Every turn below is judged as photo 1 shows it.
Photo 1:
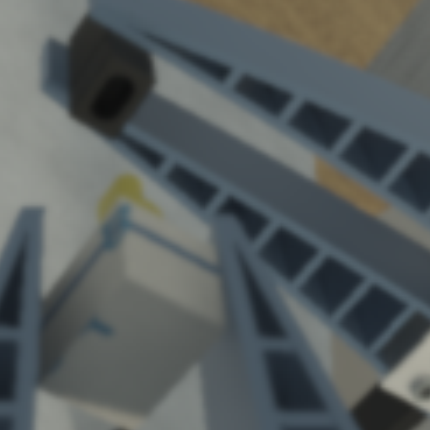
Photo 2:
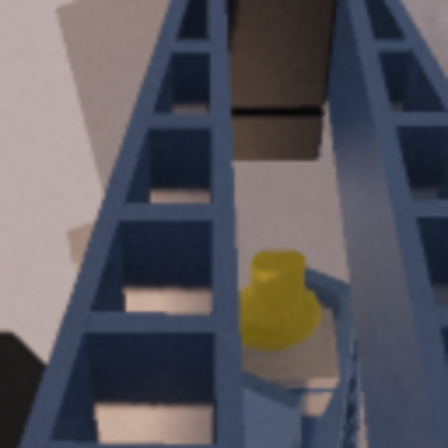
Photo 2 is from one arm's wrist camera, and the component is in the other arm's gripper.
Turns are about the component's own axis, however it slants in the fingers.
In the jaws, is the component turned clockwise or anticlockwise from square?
Clockwise

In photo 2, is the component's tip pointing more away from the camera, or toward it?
Toward
